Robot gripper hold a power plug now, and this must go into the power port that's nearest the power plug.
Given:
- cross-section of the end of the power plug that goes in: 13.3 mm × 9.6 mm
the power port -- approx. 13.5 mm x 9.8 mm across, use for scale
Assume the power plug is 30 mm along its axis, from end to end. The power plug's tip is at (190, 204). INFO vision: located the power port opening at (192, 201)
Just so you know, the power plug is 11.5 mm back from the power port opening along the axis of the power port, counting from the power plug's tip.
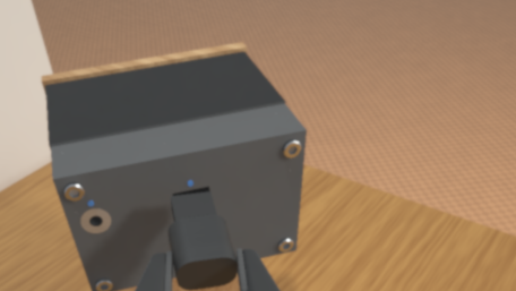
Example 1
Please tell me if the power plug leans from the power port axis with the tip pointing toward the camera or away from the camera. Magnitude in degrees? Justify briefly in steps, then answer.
Tip at (190, 204)
30 mm back along its center line: (207, 273)
If it were straight, that would be at (213, 262)
The difference has a component of 9.7 px away from the camera
At about 2.41 px/mm, that's 9.7 / 2.41 = 4.0 mm
Its rear end leans asin(4.0 / 30) = 8° that way, so its tip points toward the camera
So: toward, 8°

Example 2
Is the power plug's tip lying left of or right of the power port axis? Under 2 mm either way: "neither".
neither

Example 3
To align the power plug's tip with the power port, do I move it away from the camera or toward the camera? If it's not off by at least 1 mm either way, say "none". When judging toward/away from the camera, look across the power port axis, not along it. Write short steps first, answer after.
Tip at (190, 204), power port at (192, 201)
Gap along the axis ≈ 11.5 mm
Pushed straight in, it lands at (183, 185)
Its miss has a component of 18.0 px toward the camera
Scale that way ≈ 2.34 px/mm
Offset = 18.0 / 2.34 = 7.7 mm
So: away
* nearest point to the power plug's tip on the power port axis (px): (199, 220)
